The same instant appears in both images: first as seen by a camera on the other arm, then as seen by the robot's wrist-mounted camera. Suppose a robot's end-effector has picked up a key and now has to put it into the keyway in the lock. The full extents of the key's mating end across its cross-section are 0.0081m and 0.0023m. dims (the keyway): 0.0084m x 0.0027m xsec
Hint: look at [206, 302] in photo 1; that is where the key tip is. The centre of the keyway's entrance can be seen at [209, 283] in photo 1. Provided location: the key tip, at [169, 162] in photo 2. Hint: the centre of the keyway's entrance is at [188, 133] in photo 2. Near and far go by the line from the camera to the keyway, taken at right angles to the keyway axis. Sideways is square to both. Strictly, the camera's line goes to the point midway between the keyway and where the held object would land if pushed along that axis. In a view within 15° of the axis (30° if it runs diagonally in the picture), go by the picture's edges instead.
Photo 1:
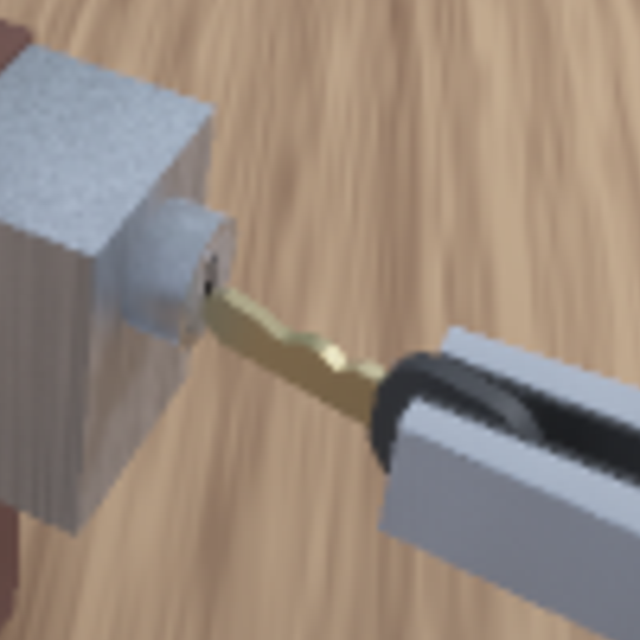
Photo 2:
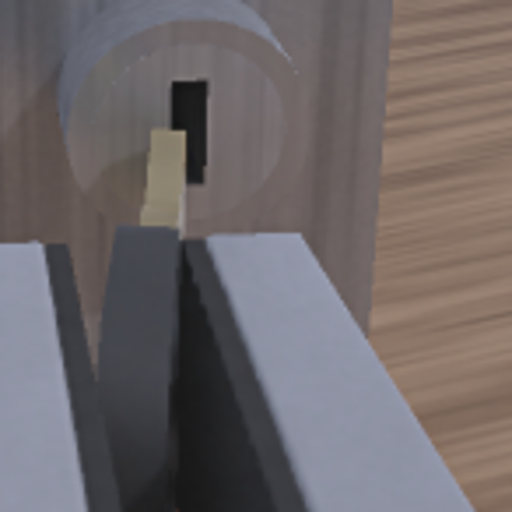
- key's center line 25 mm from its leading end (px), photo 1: [375, 398]
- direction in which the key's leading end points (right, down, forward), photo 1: [-0.75, -0.37, 0.54]
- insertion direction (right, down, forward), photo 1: [-0.86, -0.29, 0.41]
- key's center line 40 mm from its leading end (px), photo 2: [136, 483]
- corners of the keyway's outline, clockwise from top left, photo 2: [170, 81], [208, 79], [205, 184], [169, 186]
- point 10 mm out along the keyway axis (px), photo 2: [212, 191]
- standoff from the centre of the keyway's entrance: 0 mm
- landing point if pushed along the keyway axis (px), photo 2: [168, 160]
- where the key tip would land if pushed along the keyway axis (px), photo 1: [203, 301]

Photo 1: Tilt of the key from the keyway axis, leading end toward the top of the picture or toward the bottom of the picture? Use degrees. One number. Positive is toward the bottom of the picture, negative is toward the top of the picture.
-7

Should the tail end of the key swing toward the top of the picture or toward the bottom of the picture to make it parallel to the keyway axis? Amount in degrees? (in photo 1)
up, 7°

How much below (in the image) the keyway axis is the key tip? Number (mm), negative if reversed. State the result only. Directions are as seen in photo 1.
2

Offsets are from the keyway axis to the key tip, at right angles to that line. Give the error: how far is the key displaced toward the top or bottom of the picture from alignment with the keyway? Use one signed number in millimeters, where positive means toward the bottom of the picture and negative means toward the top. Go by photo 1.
+2 mm

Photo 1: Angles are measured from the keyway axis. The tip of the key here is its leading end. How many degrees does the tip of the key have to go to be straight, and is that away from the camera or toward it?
8°, toward the camera

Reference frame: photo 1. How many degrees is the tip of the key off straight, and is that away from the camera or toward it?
8°, away from the camera
